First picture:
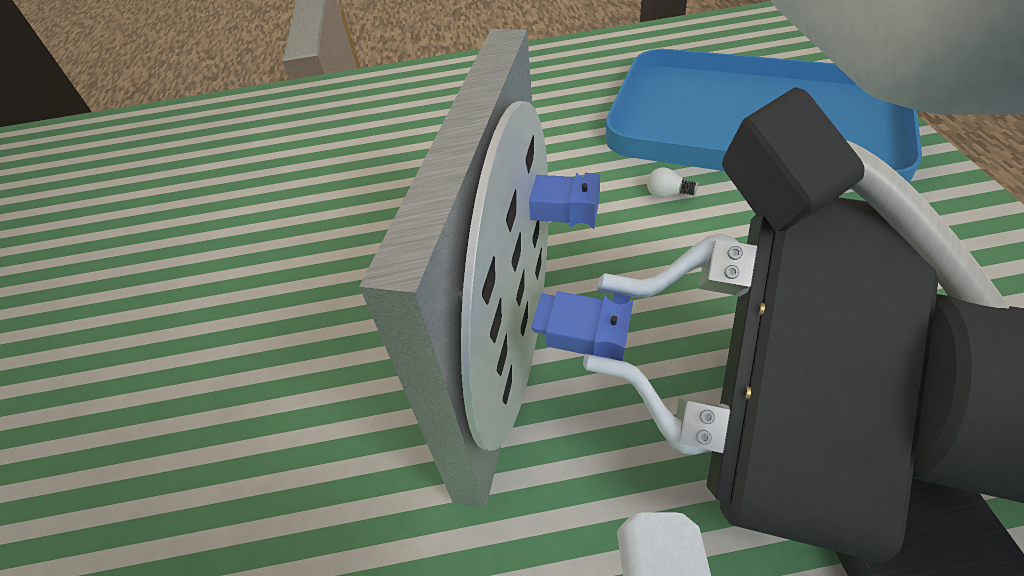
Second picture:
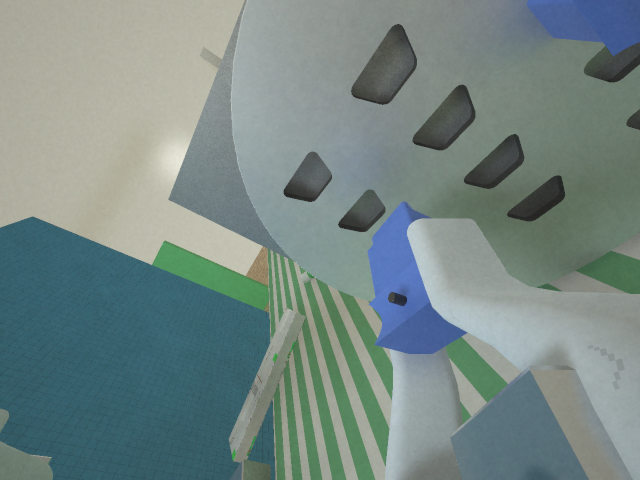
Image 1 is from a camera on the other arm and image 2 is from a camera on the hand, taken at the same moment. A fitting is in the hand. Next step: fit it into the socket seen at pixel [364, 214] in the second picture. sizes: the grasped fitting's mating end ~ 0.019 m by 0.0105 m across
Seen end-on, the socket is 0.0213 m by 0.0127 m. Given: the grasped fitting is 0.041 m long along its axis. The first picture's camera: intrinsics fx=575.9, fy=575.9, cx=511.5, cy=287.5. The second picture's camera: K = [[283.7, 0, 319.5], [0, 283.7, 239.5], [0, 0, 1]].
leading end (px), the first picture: (536, 315)
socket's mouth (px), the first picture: (496, 323)
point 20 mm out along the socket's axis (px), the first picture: (542, 328)
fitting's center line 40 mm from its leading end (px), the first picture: (626, 333)
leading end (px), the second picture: (398, 225)
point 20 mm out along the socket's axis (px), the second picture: (369, 246)
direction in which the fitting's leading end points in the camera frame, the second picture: [0.00, -0.68, 0.74]
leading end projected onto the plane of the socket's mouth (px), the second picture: (390, 202)
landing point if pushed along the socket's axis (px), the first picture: (503, 312)

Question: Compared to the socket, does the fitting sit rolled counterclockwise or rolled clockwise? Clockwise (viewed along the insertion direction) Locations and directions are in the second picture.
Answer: counterclockwise

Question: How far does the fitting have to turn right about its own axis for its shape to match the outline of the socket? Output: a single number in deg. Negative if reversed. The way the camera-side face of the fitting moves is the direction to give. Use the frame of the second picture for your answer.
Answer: 7

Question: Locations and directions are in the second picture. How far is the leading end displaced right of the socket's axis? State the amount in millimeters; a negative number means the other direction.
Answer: 11

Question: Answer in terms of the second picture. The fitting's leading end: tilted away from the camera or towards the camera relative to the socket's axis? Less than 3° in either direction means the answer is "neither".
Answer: towards

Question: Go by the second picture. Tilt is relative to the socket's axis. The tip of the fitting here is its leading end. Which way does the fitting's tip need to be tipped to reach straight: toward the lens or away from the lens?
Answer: Away from the lens, by 5°.

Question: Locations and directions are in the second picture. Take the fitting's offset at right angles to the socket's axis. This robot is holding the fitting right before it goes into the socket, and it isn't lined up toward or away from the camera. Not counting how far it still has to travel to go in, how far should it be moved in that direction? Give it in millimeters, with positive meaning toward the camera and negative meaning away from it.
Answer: -2 mm
